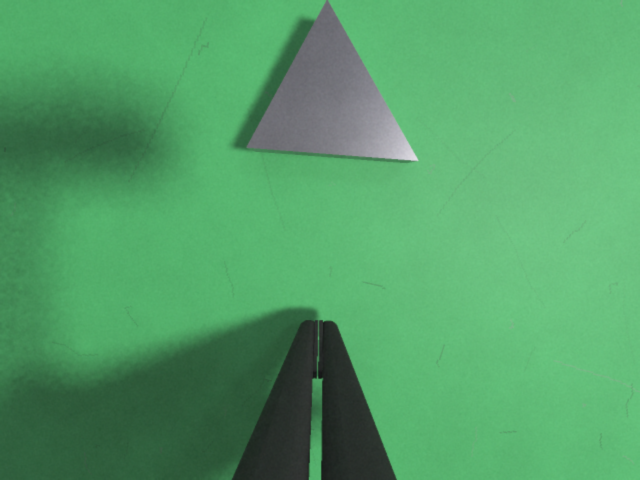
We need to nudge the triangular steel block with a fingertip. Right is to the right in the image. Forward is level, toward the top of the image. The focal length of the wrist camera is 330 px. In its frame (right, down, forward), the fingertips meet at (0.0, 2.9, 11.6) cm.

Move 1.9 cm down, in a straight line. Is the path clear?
No
